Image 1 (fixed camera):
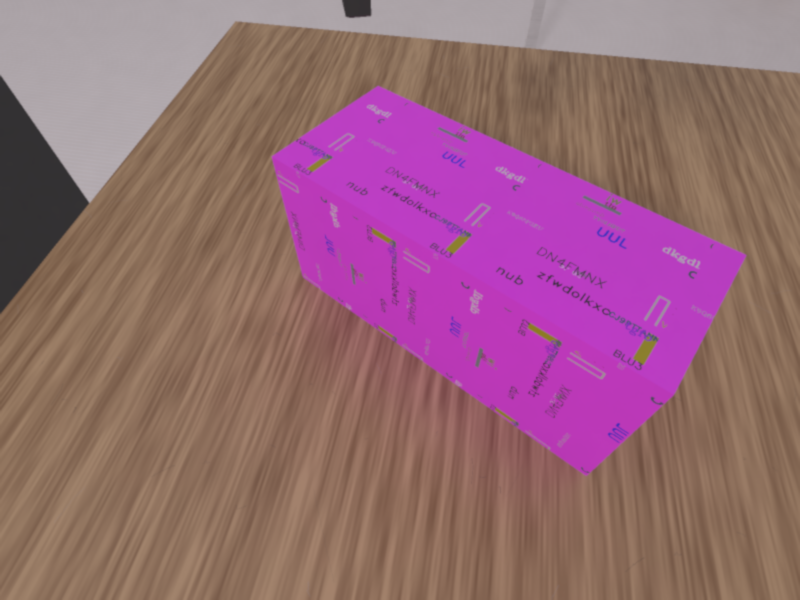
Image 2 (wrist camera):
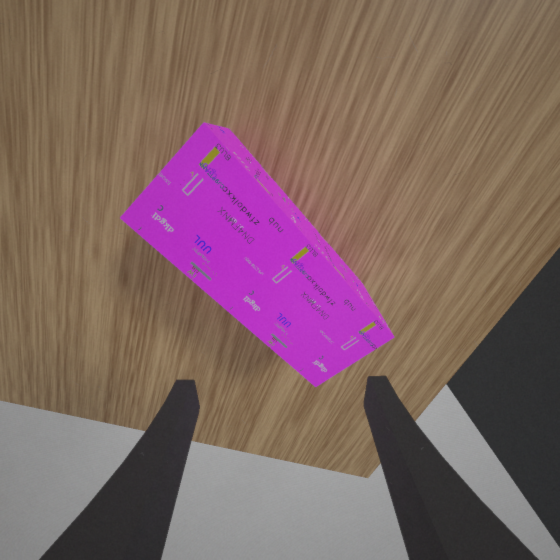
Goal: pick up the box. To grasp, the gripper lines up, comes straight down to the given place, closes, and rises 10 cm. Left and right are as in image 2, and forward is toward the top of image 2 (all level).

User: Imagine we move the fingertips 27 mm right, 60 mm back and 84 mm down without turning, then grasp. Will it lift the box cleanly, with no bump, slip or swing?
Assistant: No

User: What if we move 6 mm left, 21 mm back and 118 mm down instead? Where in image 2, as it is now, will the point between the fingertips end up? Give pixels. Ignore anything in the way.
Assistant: (271, 294)

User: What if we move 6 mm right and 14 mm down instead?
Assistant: (294, 366)
